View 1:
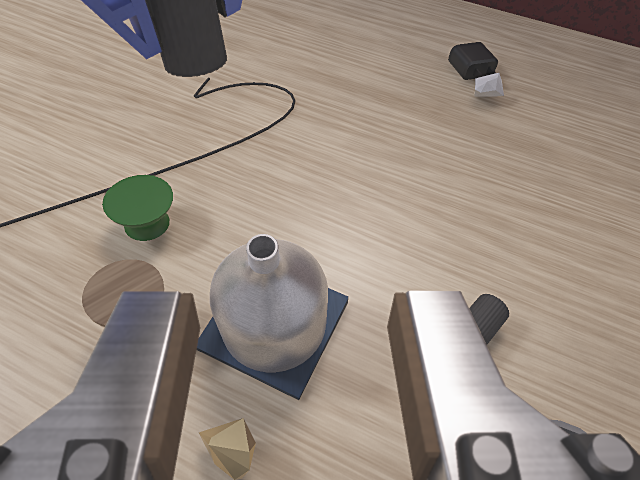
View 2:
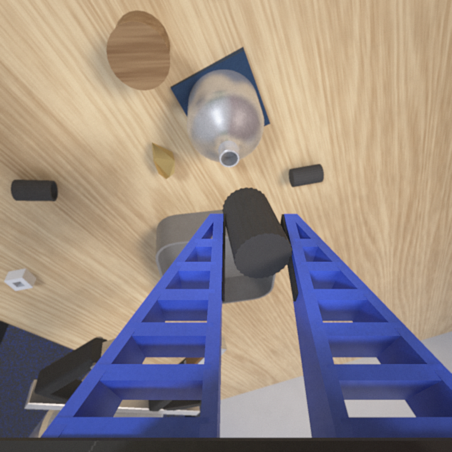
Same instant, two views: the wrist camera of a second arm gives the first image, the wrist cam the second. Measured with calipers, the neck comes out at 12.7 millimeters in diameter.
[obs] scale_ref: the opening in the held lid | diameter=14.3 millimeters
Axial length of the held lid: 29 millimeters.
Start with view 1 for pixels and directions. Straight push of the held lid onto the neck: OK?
No. Tilt the held lid's tail end 13 degrees toward the viewer, pivoting on its leading end. Move the held lid 9.5 mm to the right and 22.2 mm toward the viewer. Then slide it straight on.
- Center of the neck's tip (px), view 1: (262, 246)
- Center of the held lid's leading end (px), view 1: (196, 62)
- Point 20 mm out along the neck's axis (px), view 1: (257, 217)
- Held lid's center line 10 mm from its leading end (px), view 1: (187, 27)
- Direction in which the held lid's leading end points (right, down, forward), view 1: [0.06, 0.71, 0.70]
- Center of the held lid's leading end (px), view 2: (245, 208)
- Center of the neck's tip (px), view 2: (229, 158)
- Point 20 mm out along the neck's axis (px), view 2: (231, 178)
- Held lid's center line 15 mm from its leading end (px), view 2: (253, 230)
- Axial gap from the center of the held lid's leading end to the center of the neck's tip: 70.1 mm
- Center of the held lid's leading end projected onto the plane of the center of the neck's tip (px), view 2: (232, 121)
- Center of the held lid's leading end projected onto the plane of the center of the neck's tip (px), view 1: (229, 207)
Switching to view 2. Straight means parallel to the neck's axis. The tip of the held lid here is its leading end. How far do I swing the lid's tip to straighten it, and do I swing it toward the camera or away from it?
11°, toward the camera
